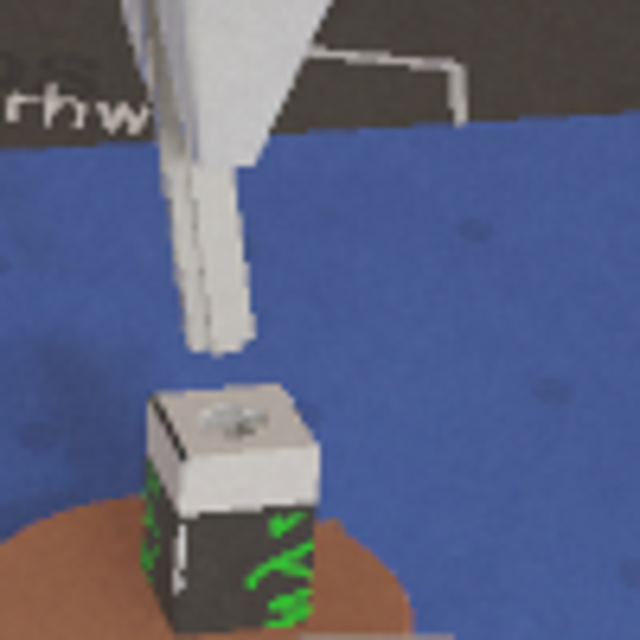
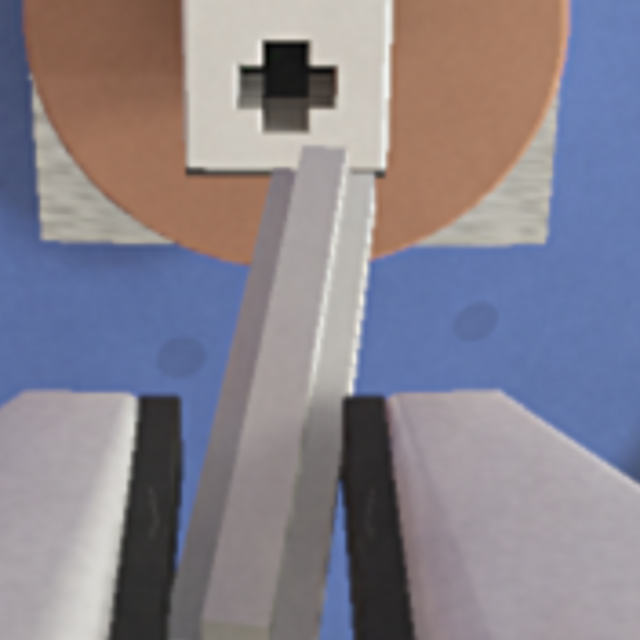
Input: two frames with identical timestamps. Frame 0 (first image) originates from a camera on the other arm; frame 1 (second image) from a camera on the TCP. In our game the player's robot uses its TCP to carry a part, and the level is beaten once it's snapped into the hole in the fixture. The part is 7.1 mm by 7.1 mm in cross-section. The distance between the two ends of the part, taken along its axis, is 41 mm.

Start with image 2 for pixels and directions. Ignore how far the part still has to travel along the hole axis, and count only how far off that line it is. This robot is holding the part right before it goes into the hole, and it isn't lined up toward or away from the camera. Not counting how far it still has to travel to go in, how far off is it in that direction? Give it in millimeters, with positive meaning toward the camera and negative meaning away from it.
-2.8 mm

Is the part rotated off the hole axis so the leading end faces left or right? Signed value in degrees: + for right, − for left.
7

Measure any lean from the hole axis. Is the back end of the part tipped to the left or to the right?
left

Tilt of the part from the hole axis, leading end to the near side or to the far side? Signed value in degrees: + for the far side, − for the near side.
-8

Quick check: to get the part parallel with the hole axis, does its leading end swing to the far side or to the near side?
Far side

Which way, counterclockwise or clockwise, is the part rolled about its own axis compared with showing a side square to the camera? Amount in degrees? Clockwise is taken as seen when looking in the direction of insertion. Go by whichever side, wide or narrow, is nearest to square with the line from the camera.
7° counterclockwise

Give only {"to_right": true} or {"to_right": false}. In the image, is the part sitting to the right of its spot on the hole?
{"to_right": true}

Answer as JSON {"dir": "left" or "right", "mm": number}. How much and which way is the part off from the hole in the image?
{"dir": "right", "mm": 2.7}
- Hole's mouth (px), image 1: (232, 420)
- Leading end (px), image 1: (219, 340)
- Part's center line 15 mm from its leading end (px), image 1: (202, 214)
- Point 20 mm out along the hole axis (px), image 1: (240, 260)
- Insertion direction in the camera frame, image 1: [-0.02, 0.91, 0.41]
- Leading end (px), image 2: (323, 188)
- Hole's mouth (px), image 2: (285, 87)
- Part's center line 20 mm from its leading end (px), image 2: (289, 381)
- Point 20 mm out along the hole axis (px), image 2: (283, 208)
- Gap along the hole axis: 11.7 mm
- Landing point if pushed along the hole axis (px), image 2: (321, 120)
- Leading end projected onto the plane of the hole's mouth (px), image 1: (215, 433)

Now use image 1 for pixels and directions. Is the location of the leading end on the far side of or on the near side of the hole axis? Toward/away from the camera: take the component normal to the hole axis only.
Near side

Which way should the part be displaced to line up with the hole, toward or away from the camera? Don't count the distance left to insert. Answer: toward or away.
away
